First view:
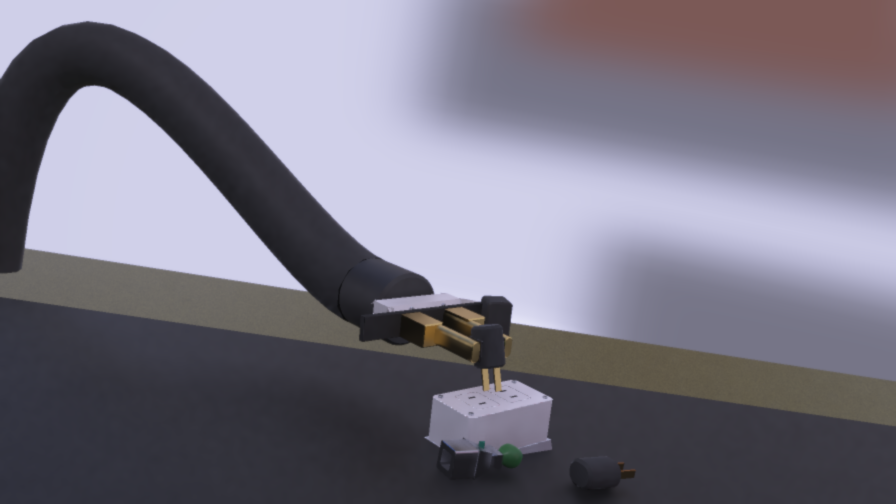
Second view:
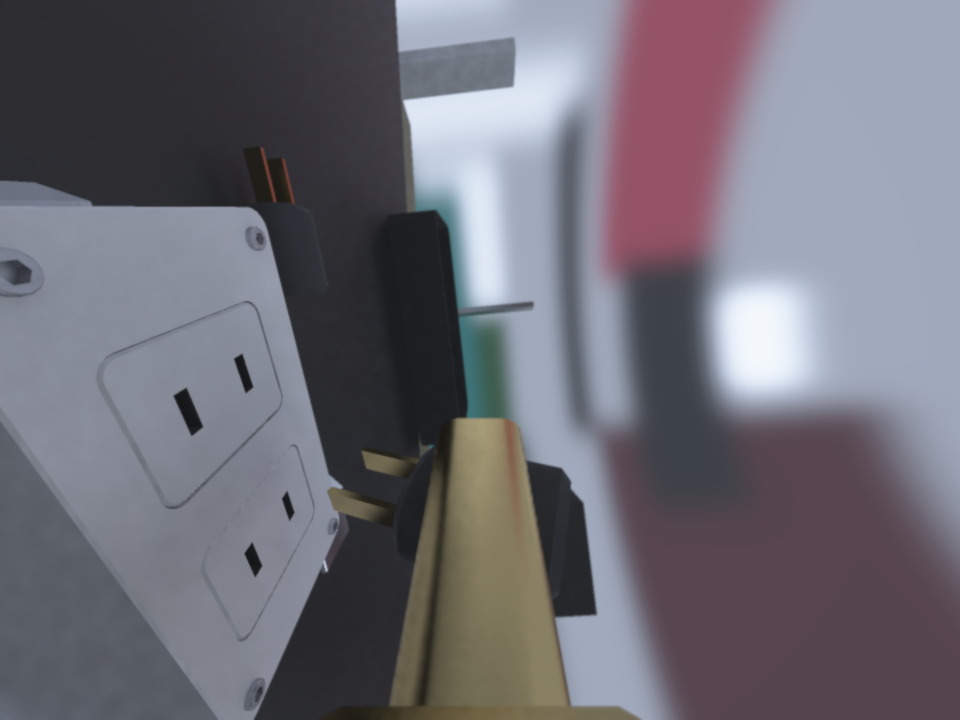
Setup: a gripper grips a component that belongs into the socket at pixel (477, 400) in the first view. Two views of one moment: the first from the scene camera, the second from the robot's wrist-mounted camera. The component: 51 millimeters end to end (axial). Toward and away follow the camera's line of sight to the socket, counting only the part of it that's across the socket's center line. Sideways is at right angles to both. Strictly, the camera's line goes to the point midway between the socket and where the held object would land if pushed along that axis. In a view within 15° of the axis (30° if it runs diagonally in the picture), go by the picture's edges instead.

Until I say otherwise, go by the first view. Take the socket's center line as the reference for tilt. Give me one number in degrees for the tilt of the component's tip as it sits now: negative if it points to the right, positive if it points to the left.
-12°
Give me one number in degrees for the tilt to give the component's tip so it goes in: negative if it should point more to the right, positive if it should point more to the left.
+12°
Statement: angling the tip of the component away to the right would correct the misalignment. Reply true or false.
false
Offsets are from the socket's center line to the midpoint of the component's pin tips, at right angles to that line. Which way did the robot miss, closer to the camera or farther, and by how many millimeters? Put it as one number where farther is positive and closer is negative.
-7.1 mm
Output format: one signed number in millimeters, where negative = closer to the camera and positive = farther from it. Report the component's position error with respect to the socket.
-7.1
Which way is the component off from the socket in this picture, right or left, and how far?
Right, 10.8 mm
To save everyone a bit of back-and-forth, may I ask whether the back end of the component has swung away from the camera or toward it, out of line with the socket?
Away
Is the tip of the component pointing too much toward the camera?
Yes
